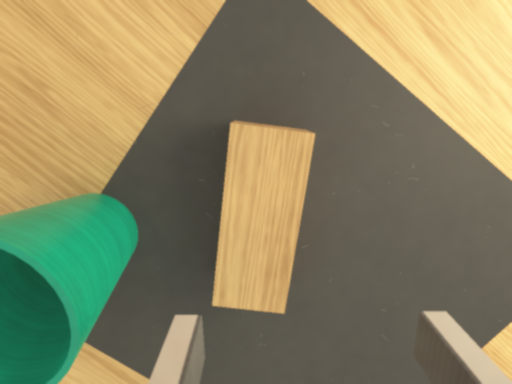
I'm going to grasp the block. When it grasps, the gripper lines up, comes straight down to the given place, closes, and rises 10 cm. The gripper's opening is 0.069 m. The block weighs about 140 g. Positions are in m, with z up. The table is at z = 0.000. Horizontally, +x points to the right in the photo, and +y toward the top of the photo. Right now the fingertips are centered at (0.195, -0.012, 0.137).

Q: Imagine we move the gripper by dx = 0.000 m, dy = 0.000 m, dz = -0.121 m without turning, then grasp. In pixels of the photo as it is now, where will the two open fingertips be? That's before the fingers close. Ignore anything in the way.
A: (232, 214) and (330, 212)

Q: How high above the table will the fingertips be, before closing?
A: 0.016 m

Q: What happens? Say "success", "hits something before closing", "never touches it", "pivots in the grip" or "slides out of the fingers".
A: hits something before closing
